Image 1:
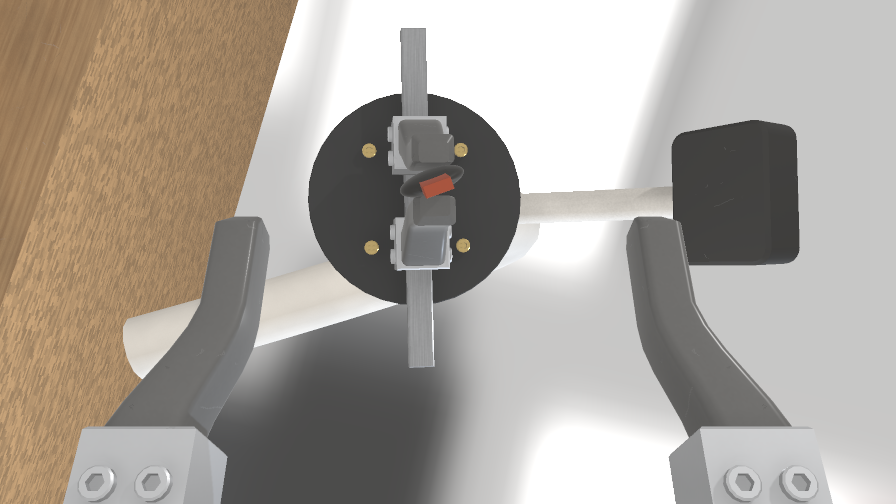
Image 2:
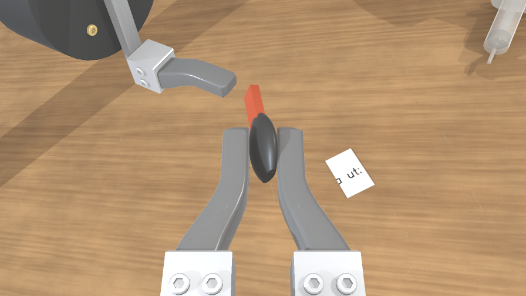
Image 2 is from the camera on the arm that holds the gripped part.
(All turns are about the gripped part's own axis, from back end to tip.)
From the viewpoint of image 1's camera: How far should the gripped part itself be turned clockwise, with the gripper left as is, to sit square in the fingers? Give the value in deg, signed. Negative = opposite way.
19
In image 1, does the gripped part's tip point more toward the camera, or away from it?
toward
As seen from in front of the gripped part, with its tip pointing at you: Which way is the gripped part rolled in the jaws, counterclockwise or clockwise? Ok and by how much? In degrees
counterclockwise, 19°
